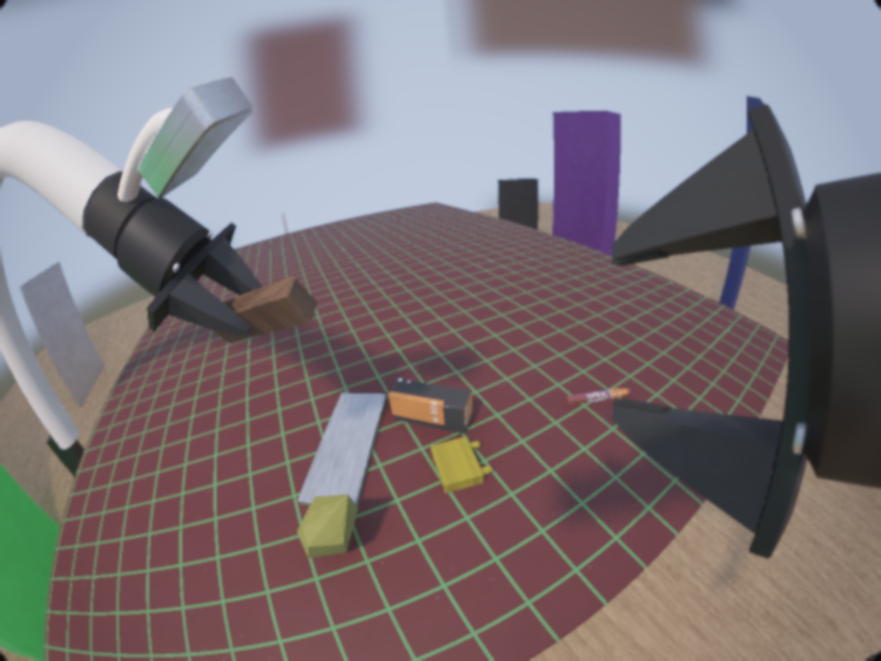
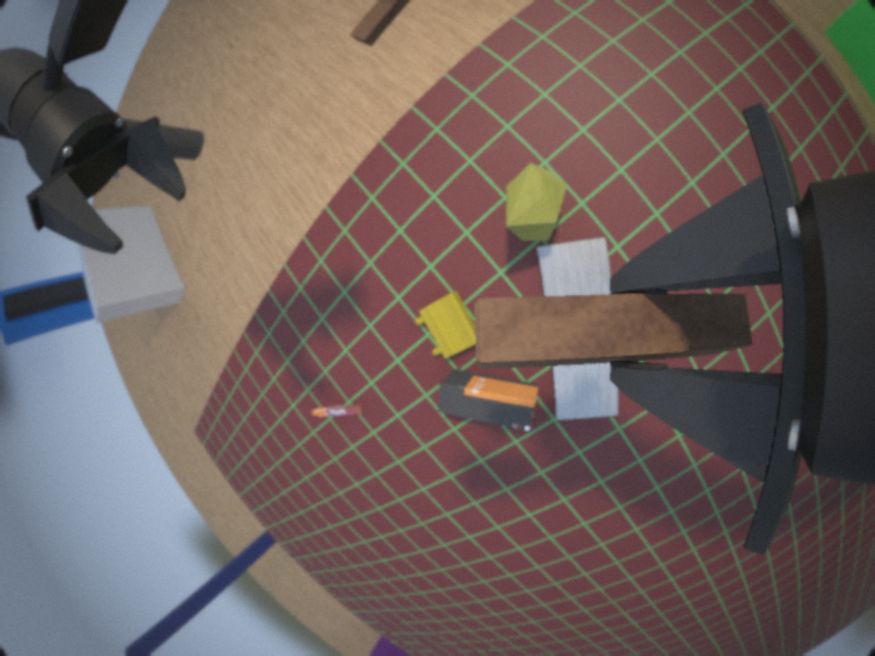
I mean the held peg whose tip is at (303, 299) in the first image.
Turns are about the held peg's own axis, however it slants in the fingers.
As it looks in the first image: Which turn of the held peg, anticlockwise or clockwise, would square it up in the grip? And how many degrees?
10 degrees clockwise

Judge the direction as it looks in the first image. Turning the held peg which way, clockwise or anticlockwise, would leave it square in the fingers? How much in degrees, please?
10 degrees clockwise

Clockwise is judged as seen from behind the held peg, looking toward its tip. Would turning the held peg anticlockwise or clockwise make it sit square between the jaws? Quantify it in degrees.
10 degrees anticlockwise

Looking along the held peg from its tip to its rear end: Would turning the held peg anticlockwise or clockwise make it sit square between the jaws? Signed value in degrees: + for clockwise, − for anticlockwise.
10
